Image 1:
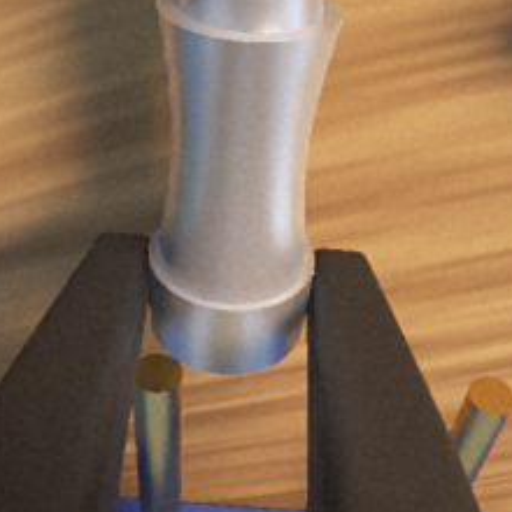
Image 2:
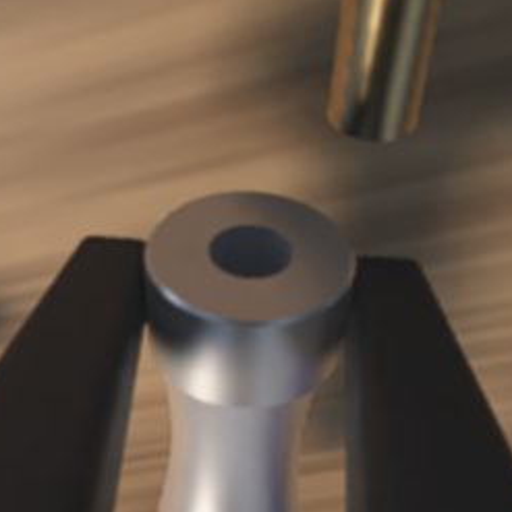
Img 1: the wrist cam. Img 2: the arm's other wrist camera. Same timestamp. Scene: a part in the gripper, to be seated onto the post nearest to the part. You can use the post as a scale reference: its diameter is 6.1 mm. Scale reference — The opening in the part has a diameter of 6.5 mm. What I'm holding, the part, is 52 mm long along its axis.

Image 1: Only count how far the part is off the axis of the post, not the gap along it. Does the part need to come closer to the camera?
No.
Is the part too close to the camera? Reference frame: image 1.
Yes.
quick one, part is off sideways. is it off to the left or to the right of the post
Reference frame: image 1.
to the right
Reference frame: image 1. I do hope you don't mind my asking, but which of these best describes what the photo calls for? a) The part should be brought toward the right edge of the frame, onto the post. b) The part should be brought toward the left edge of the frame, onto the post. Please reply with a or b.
b
